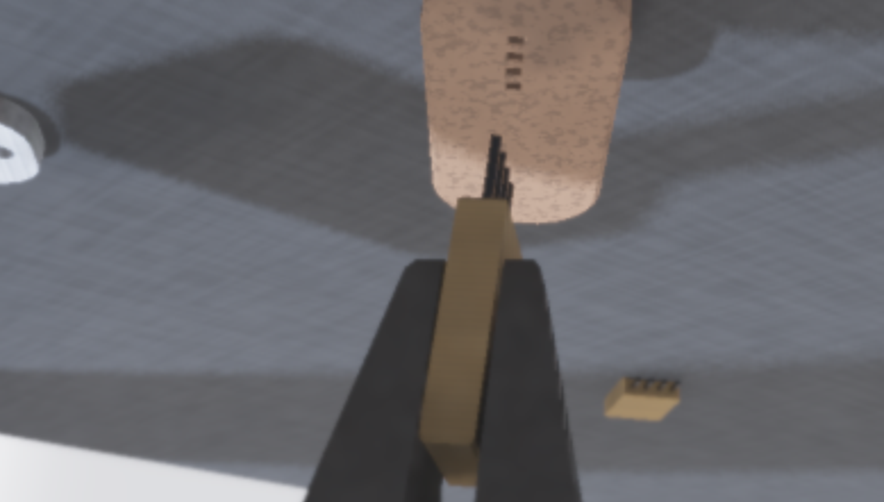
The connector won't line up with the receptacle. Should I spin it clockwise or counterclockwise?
Spin it 8° clockwise.
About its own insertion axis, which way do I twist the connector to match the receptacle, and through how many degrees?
Clockwise, through 8 degrees.
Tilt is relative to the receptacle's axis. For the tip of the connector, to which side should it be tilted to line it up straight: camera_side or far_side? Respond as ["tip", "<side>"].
["tip", "camera_side"]
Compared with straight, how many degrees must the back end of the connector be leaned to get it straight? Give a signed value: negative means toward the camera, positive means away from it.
+3°
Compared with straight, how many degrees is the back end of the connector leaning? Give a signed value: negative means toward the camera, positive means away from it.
-3°
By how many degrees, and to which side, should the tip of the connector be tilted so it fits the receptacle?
3° to the left
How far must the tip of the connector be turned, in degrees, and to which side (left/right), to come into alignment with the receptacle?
3 degrees, left
